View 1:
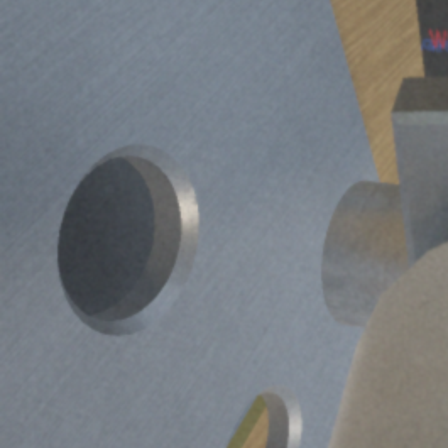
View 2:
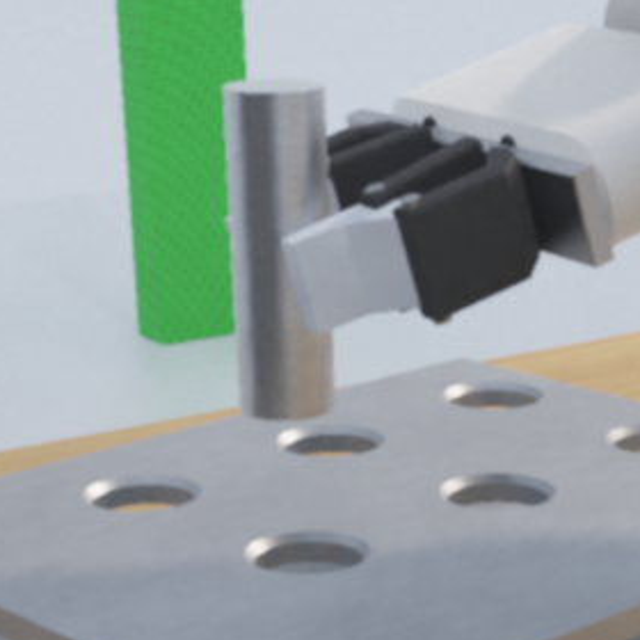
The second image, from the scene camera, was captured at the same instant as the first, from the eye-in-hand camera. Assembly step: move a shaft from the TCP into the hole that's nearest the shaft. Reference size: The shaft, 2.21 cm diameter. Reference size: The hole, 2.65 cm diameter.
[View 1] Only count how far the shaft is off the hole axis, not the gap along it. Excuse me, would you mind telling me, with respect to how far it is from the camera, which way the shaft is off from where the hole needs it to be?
Too far from the camera

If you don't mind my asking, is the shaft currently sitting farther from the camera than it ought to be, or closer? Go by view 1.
farther

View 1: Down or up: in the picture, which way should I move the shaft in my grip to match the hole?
down

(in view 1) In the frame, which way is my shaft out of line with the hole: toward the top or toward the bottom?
top

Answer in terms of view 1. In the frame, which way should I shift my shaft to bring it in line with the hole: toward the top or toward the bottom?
bottom
